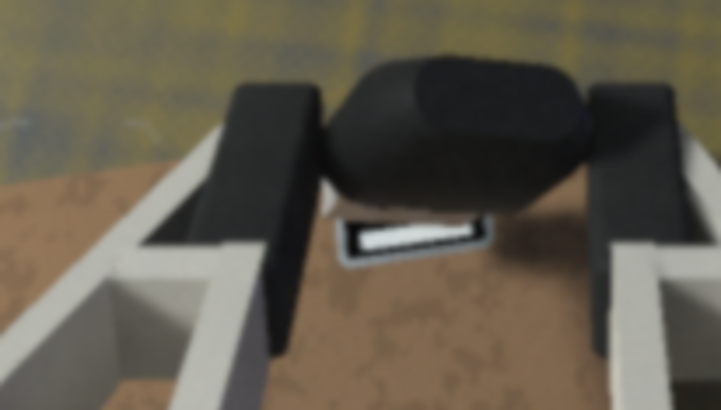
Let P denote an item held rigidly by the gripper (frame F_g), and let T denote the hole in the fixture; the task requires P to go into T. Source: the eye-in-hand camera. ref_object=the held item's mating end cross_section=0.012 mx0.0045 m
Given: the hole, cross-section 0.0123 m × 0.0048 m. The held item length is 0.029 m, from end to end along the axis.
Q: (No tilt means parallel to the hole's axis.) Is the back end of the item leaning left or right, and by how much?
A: Right, 19°
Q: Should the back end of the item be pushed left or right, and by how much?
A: Left, 19°
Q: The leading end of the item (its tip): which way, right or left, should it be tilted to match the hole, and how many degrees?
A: Right, 19°
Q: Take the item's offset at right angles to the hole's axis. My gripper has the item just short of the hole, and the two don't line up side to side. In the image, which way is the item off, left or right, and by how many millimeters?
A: Left, 0.8 mm
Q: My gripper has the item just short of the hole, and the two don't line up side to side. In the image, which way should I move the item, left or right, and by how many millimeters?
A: Right, 0.8 mm
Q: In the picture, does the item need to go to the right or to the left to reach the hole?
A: It needs to go to the right.
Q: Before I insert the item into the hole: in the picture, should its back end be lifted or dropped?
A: Dropped
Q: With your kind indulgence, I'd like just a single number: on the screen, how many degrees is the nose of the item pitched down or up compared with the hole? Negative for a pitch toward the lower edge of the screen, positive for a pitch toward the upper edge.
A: -2°
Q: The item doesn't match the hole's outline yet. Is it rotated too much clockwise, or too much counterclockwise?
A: It's rotated too much clockwise.
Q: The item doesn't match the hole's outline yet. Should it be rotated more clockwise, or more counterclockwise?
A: It should be rotated more counterclockwise.
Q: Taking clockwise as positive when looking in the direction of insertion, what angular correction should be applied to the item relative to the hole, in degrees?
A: -8°
